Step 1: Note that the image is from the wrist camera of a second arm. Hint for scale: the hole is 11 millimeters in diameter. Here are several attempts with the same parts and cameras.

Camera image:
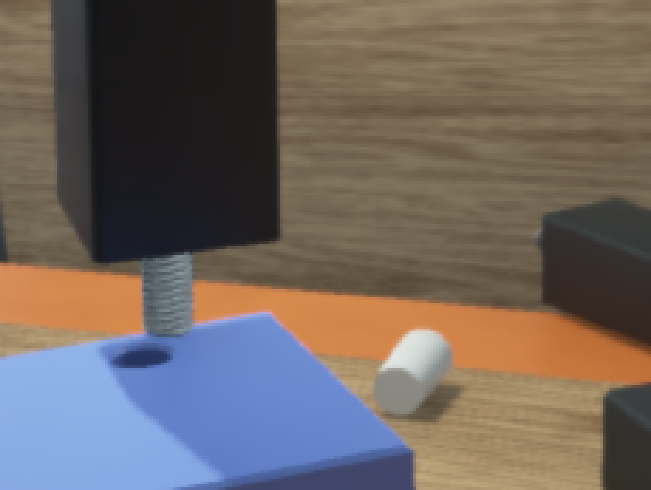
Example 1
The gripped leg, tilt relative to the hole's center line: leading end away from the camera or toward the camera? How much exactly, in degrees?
7.3 degrees away
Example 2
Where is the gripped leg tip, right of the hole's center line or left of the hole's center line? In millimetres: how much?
5.5 mm right
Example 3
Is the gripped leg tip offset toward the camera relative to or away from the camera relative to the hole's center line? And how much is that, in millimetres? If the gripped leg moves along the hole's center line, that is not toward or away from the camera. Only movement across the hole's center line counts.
11.8 mm away
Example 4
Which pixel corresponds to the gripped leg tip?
(168, 326)
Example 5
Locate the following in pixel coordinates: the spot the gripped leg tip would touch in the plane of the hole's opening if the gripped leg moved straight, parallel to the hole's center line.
(168, 330)

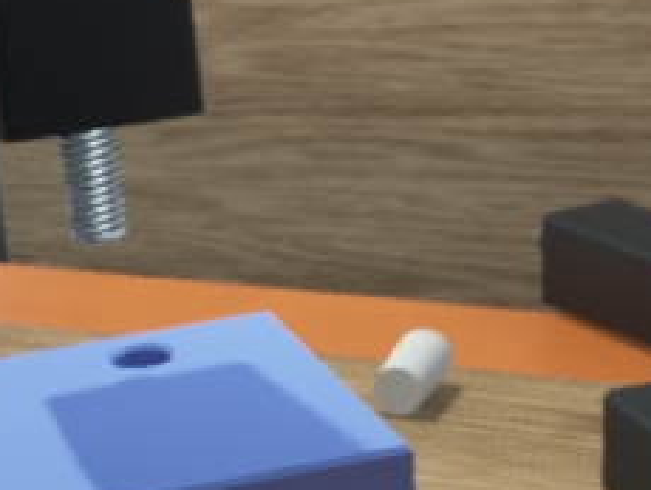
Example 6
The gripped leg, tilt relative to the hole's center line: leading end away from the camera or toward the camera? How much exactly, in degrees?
0.0 degrees
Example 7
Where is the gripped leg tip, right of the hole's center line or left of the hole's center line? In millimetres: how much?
5.1 mm left
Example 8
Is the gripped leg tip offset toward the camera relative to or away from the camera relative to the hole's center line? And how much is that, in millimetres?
0.7 mm toward
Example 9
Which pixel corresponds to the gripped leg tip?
(98, 235)
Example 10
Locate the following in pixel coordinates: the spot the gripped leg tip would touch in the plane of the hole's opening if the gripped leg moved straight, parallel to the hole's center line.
(112, 360)

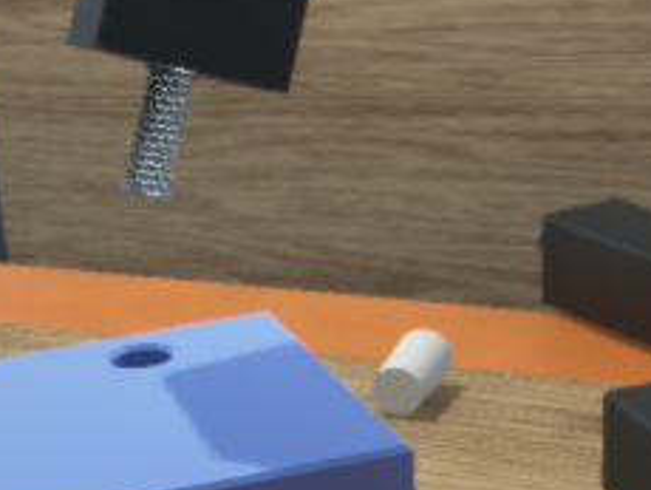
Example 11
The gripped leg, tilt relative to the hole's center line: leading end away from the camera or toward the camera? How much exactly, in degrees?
11.3 degrees toward
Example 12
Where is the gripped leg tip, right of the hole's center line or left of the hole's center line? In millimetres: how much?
3.3 mm right
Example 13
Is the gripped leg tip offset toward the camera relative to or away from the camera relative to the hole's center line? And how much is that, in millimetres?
2.8 mm away
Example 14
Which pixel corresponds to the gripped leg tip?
(143, 194)
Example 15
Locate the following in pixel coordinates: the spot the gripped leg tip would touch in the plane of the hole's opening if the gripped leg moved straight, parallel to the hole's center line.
(158, 348)

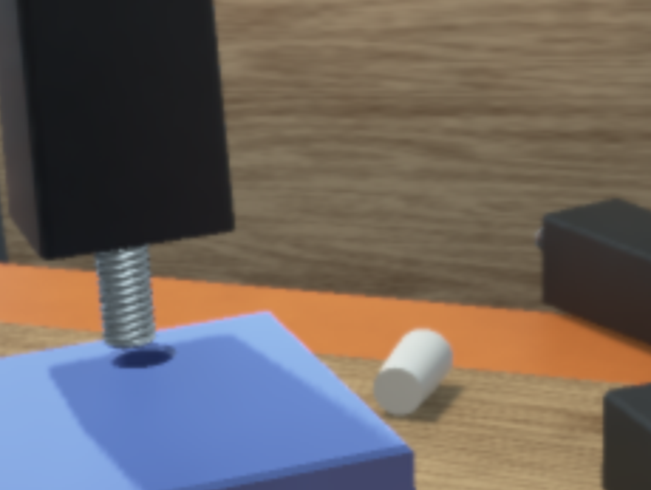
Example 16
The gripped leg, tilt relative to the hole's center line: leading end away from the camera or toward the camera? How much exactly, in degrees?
0.2 degrees toward
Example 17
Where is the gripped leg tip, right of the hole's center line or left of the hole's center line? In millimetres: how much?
1.7 mm left
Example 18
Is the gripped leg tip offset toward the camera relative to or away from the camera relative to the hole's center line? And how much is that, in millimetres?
1.1 mm away
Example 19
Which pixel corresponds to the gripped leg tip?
(129, 340)
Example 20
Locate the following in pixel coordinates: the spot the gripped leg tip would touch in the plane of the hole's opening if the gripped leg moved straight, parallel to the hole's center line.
(131, 354)

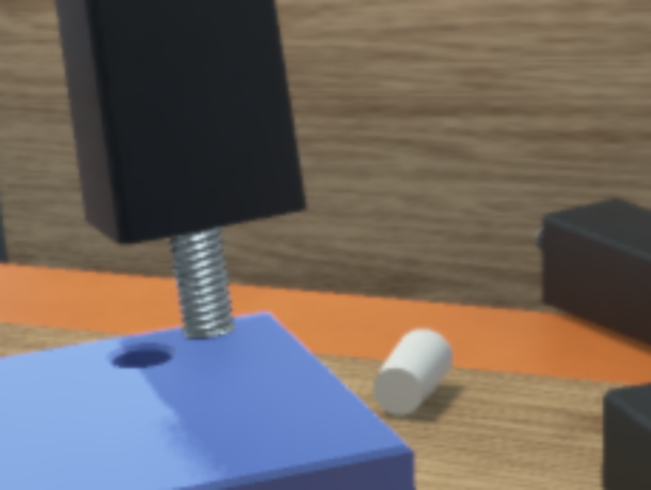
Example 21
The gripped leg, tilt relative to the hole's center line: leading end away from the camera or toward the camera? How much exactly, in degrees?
5.7 degrees toward
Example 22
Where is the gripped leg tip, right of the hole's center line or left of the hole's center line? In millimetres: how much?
12.7 mm right
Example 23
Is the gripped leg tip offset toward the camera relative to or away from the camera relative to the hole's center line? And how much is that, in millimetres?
6.6 mm away
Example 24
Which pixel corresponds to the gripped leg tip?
(209, 332)
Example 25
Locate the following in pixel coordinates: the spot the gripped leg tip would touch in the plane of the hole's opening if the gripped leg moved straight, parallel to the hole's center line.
(209, 336)

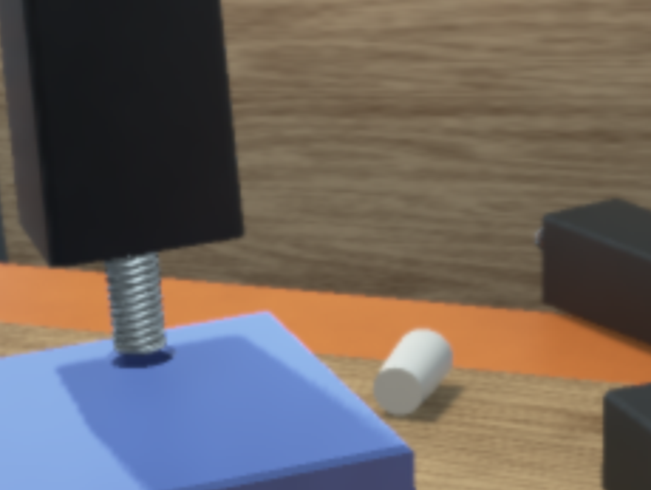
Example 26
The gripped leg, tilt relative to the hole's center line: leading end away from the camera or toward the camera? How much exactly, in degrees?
0.0 degrees
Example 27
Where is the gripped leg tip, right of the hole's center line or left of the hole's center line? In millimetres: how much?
0.0 mm
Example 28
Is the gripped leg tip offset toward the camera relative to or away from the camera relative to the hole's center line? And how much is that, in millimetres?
0.0 mm
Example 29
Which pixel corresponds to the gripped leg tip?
(140, 346)
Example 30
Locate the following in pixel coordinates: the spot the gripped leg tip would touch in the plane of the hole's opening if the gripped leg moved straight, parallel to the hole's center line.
(141, 355)

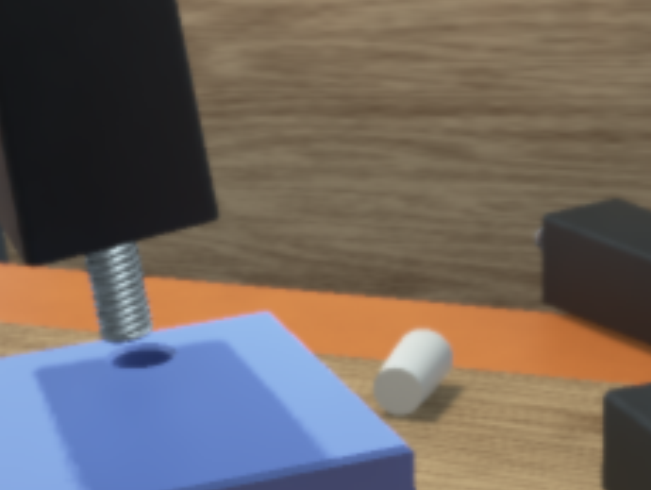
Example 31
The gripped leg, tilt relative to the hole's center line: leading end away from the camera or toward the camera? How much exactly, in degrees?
2.1 degrees away
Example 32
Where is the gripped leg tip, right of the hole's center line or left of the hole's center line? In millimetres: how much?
2.1 mm left
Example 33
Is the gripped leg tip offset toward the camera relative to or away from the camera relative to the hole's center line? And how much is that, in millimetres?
1.4 mm away
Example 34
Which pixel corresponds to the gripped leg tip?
(127, 333)
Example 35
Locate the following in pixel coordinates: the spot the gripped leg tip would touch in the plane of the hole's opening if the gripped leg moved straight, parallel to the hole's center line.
(129, 354)
